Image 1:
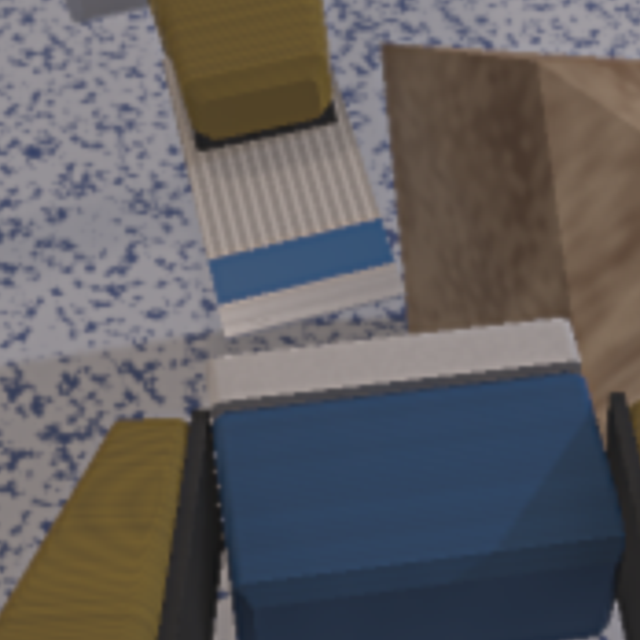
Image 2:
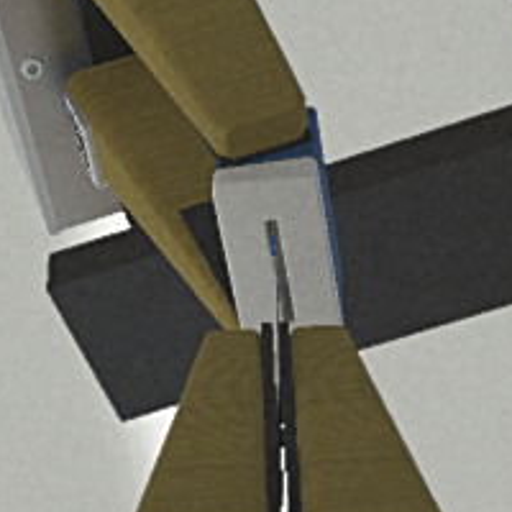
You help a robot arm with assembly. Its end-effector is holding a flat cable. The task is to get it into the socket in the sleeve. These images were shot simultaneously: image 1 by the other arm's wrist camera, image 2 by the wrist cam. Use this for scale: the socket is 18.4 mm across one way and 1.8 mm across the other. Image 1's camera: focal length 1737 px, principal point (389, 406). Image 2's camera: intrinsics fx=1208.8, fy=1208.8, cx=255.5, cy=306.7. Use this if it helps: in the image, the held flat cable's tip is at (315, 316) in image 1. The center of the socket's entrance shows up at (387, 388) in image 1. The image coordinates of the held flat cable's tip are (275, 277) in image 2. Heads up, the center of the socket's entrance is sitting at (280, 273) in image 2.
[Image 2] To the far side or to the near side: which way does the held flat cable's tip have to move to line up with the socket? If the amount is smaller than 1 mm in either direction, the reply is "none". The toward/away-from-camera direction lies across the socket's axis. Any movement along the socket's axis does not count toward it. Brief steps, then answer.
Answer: Image 2: tip at (275, 277), socket at (280, 273)
Image 1: tip at (315, 316), socket at (387, 388)
Let g be the gap along the axis, d the offset away from image 2's camera, and s the offset to the right in image 2
s ≈ -0.7 mm
In image 2 it looks 0.6 mm out along the axis: 0.54 g + 0.84 d = 0.6
In image 1 it looks 7.7 mm out along the axis: 0.81 g + 0.03 d - 0.59 s = 7.7
Solving: g = 9.2 mm, d = -5.2 mm
Answer: Far side
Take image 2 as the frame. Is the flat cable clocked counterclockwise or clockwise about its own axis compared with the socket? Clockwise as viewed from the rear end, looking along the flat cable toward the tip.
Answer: Clockwise
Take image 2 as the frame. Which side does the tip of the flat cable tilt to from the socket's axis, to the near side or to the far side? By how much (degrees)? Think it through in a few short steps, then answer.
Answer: If it were straight, the flat cable would be seen about 33° from end-on
It's seen about 28° from end-on
Its rear end leans 33 - 28 = 5° to the near side, so its tip points to the far side
Answer: 5 deg to the far side
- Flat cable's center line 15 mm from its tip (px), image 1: (285, 204)
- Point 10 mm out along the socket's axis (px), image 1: (370, 302)
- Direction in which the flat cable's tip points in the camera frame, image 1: [0.23, 0.76, -0.61]
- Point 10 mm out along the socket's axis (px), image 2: (279, 310)
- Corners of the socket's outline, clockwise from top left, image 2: (264, 221), (276, 219), (295, 322), (284, 323)
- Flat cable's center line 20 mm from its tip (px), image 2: (277, 352)
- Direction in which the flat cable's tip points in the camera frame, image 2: [0.00, -0.50, 0.87]
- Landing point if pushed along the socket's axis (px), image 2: (277, 243)
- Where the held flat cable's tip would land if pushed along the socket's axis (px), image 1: (329, 397)
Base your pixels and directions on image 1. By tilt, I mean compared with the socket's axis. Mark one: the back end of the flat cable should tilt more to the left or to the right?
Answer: right
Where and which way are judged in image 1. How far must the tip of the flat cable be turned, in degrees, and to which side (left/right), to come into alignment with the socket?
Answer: 4 degrees, left
